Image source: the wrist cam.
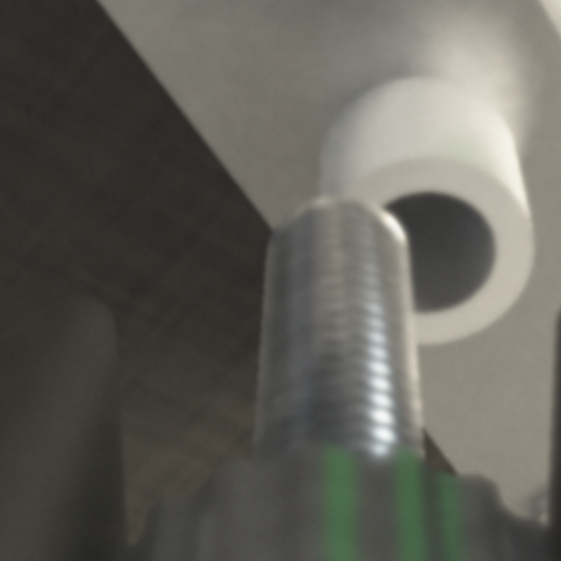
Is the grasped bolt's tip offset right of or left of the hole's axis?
Left

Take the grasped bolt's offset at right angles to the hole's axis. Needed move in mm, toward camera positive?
-4.2 mm

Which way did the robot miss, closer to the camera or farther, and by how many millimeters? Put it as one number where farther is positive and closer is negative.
-4.2 mm

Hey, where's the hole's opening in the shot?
(426, 253)

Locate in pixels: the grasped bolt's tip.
(338, 255)

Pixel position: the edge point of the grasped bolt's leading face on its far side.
(343, 313)

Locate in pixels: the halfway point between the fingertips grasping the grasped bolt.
(337, 491)

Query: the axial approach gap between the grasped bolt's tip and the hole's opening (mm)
6.8 mm

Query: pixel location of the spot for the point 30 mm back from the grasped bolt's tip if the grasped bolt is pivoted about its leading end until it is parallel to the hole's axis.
(341, 533)

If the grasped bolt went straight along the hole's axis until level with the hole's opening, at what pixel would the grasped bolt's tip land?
(338, 209)
